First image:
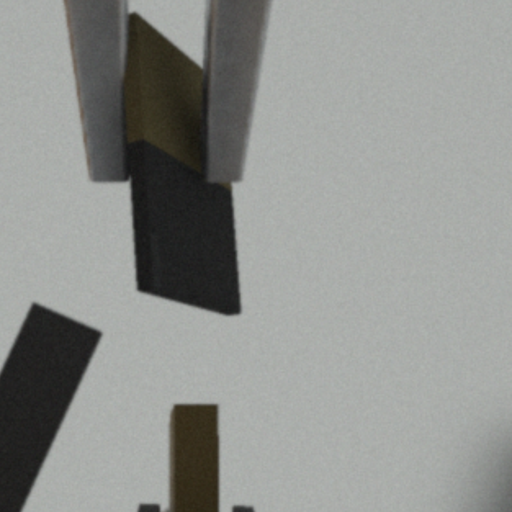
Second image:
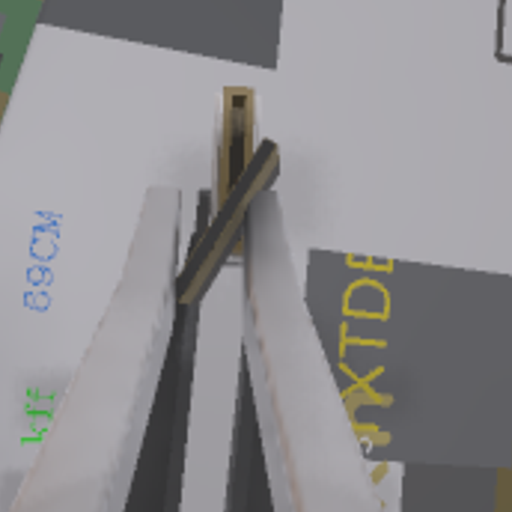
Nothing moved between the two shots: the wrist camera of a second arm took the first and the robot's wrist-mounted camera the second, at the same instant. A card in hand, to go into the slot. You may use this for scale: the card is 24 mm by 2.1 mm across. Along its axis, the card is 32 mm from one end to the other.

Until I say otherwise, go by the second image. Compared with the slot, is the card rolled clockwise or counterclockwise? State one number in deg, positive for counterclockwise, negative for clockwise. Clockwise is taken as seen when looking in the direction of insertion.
-29.5

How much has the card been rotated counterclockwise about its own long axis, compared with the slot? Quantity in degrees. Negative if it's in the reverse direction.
-29.5

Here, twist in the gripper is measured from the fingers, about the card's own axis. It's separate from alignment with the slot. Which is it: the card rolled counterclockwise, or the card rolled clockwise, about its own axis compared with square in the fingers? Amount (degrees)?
Clockwise, 29.5°

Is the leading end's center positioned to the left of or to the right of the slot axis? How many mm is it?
Left, 0.6 mm

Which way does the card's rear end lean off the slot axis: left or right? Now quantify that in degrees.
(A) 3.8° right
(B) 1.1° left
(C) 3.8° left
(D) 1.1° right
C

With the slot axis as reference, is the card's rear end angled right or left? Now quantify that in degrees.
Left, 3.8°

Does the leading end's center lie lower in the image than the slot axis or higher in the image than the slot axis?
Lower

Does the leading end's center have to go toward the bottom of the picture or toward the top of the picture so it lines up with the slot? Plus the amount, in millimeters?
Up, 12.1 mm

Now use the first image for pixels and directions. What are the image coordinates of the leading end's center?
(194, 304)

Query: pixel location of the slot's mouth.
(191, 410)

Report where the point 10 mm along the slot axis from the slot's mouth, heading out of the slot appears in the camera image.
(191, 336)

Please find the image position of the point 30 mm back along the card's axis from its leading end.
(177, 69)

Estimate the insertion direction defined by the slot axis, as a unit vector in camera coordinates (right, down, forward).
[0.00, 0.99, -0.12]

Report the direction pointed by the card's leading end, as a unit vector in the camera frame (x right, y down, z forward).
[0.06, 0.99, -0.12]

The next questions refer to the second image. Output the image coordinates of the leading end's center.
(234, 235)

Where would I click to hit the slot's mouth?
(236, 167)

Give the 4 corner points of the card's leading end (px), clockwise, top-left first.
(268, 166), (280, 173), (198, 305), (187, 298)

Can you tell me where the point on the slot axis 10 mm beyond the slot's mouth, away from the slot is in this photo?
(237, 159)

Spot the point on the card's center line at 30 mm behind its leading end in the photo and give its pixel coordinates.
(223, 219)

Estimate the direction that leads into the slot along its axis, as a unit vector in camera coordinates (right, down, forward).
[-0.03, 0.16, 0.99]

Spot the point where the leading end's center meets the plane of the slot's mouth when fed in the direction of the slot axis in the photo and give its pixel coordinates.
(232, 240)

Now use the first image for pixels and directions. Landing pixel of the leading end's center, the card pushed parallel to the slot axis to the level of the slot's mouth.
(194, 404)

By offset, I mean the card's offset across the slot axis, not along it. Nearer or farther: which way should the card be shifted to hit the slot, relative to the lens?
Farther

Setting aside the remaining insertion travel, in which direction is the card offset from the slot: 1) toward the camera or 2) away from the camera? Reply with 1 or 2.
1
